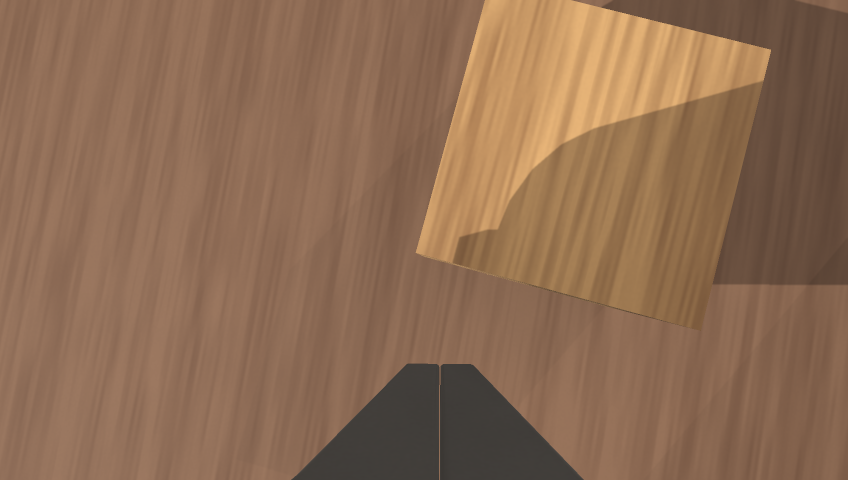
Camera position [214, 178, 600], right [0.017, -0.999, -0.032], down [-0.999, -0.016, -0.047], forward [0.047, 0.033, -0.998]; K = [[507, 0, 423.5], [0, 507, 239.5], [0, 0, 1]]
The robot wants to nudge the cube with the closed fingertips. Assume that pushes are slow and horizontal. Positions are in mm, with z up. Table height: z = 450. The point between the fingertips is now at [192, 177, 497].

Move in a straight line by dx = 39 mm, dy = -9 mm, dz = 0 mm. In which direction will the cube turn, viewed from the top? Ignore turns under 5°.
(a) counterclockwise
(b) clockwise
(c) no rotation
b

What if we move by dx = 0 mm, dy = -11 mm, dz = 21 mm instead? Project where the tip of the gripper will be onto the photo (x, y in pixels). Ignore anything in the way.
[507, 408]

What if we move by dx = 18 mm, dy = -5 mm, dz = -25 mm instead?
[460, 282]

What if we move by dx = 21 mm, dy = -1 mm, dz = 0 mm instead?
[443, 269]

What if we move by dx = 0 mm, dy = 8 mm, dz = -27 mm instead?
[408, 351]

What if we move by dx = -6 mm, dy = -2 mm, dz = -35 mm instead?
[448, 371]
